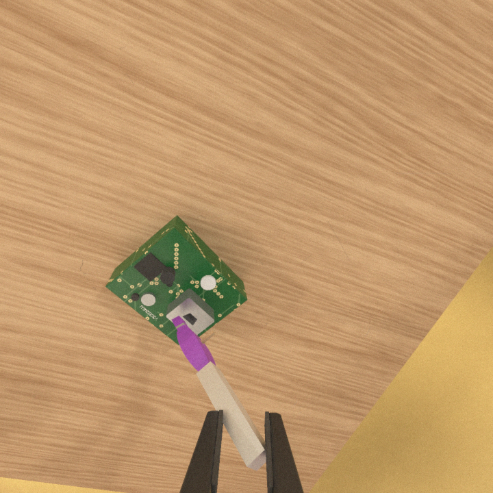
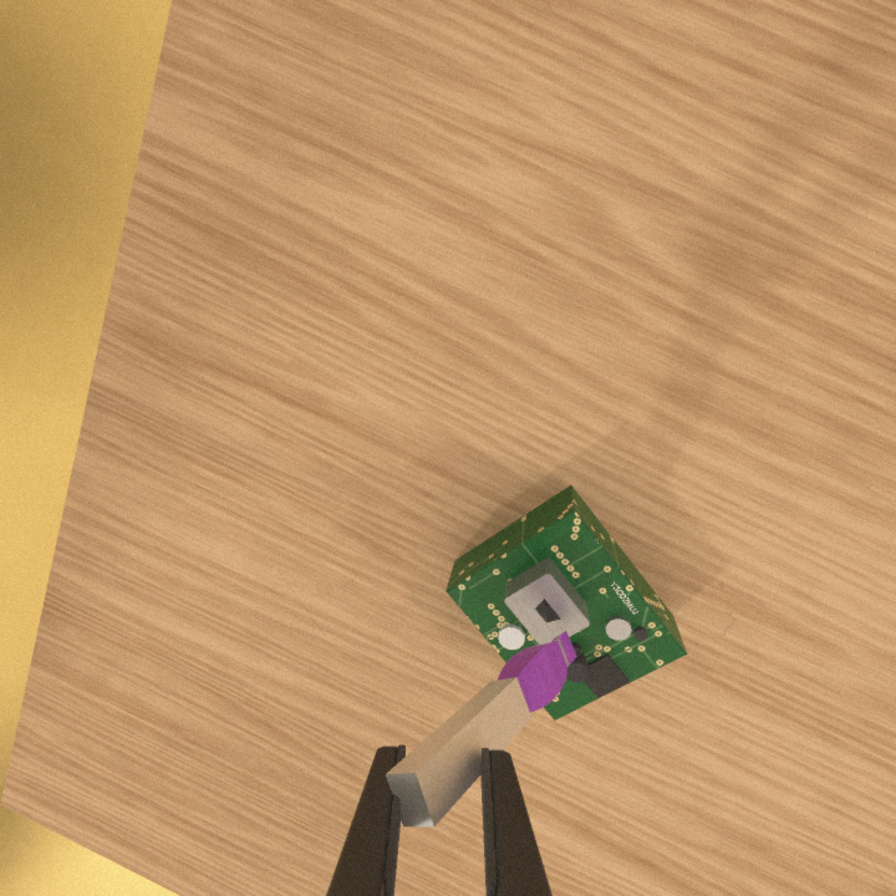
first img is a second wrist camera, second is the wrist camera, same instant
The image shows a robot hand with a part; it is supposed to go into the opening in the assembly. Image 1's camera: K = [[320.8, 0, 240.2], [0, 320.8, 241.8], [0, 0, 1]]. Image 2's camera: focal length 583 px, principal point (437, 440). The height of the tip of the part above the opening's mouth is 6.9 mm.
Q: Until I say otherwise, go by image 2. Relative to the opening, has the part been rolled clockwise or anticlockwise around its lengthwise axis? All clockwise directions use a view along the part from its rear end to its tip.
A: Clockwise
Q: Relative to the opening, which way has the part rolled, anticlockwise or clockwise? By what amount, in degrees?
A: 10° clockwise
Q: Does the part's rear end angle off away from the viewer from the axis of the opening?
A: No
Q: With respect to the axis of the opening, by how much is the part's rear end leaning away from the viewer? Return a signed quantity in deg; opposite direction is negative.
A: -12
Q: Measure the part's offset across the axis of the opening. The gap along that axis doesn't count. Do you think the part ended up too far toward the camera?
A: No
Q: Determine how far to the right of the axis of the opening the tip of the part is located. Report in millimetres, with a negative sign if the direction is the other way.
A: 5
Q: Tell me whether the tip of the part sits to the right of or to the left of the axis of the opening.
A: Right
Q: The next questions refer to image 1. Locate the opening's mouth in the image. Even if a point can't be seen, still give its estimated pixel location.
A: (190, 318)
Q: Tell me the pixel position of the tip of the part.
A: (178, 320)
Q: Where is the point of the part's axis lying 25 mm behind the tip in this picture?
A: (201, 360)
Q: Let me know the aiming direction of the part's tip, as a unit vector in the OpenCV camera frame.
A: [-0.52, -0.47, 0.72]
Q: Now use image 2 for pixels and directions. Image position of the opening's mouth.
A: (546, 612)
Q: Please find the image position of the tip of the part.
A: (565, 644)
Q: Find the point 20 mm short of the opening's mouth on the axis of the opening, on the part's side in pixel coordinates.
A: (547, 660)
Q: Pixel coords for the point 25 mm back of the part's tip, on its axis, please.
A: (522, 687)
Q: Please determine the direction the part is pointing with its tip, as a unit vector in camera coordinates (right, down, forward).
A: [0.57, -0.10, 0.82]
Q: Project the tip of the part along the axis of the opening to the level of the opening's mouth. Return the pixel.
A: (564, 628)
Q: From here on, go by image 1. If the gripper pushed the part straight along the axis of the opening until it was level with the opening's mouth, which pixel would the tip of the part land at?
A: (179, 311)
